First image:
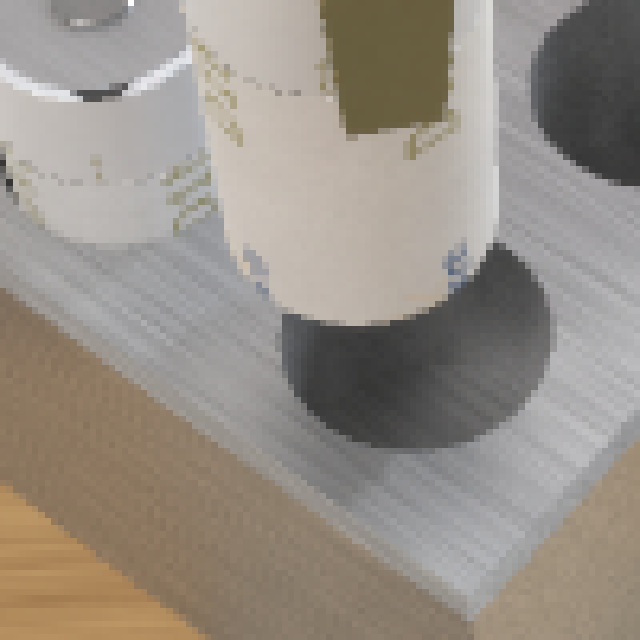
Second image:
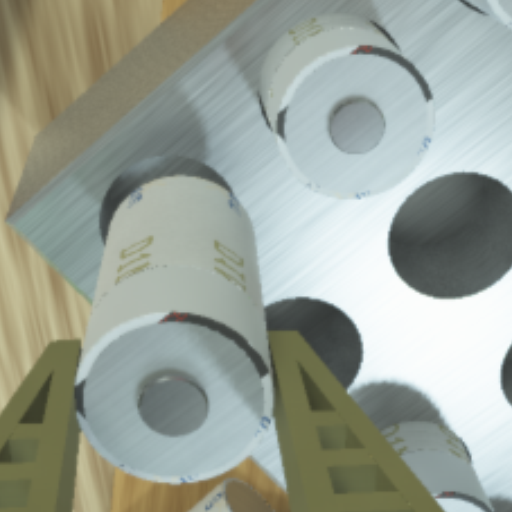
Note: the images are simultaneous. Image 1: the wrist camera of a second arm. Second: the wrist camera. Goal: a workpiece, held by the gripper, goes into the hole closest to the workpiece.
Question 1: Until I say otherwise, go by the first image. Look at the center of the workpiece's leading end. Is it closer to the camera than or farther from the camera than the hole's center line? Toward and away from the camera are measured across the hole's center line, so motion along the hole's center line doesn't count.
Farther
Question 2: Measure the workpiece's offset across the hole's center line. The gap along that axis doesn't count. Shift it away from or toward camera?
Toward
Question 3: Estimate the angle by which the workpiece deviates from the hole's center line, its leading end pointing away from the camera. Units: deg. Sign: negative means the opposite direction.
2
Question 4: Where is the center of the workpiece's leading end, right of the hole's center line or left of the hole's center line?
Left
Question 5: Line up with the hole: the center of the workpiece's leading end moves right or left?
Right
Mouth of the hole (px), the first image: (416, 333)
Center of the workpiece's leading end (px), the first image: (361, 210)
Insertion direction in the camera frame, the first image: [0.02, 0.58, 0.82]
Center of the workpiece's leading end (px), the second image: (181, 245)
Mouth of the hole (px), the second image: (169, 222)
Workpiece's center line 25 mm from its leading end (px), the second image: (178, 312)
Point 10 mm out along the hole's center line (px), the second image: (170, 243)
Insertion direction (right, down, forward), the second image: [-0.02, -0.42, 0.91]
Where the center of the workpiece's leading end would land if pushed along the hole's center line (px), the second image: (179, 204)
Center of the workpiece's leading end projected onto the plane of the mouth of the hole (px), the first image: (374, 325)
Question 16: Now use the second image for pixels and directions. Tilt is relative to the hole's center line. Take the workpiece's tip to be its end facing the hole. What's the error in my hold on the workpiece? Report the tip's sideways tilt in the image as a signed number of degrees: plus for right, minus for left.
2°
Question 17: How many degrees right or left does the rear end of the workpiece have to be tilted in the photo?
2° right.
